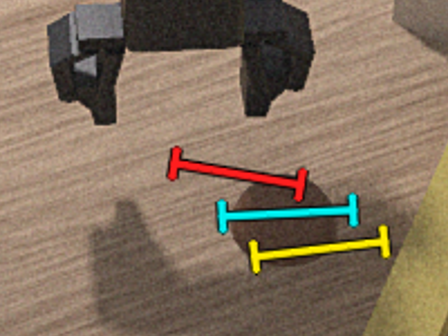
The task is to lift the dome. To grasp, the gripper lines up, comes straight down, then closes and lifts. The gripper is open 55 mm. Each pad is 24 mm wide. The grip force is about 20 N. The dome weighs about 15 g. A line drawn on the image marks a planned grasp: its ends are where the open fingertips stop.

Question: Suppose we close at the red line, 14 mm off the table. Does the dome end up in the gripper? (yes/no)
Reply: no
